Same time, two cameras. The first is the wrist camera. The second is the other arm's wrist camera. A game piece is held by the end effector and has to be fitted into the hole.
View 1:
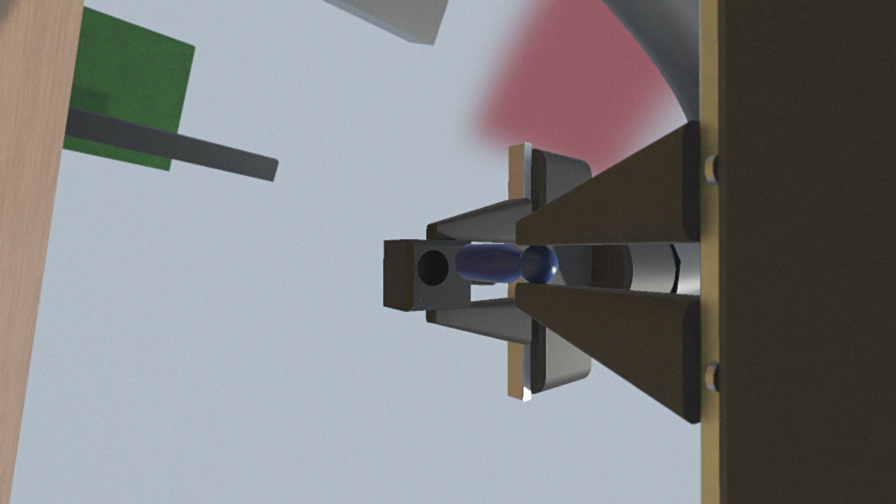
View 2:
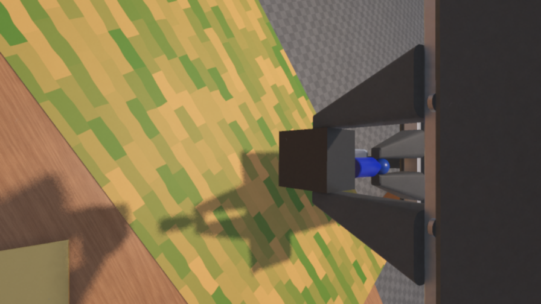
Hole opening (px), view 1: x=433, y=267
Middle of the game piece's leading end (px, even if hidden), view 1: x=469, y=262
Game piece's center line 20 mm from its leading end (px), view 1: x=506, y=263
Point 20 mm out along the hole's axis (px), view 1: x=462, y=269
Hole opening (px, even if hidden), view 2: x=325, y=164
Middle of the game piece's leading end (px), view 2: x=351, y=167
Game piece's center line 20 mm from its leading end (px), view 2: x=369, y=167
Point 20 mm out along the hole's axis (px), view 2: x=347, y=163
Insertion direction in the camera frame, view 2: [-0.75, -0.02, -0.66]
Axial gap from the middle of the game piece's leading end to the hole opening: 24.3 mm
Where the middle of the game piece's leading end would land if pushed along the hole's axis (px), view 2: x=325, y=169
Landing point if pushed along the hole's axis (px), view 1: x=433, y=260
